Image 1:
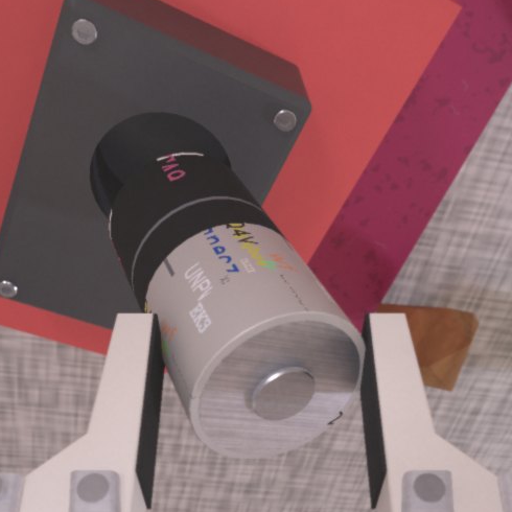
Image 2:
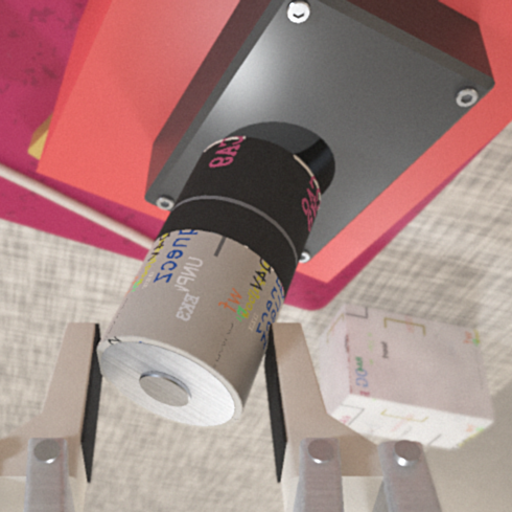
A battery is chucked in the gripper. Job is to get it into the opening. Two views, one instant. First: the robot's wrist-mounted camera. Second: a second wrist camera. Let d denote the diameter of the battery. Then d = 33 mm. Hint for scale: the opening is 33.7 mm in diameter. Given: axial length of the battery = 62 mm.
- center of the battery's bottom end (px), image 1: (180, 220)
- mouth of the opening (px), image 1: (162, 181)
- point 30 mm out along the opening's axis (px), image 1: (159, 250)
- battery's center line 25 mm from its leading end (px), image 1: (215, 278)
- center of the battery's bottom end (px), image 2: (257, 187)
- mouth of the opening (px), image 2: (271, 170)
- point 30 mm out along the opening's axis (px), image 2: (270, 258)
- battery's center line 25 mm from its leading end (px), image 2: (224, 259)
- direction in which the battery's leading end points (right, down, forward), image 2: [0.36, -0.75, 0.55]
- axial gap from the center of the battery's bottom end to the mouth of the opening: 10.8 mm
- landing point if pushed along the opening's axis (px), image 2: (258, 157)
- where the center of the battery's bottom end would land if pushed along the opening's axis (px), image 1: (180, 197)
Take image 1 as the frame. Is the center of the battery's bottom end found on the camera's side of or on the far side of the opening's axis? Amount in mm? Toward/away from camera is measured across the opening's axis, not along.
3.9 mm to the far side
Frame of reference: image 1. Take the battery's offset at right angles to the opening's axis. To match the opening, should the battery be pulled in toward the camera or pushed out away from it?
Pulled in
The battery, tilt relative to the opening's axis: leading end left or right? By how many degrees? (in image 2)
16.6 deg right
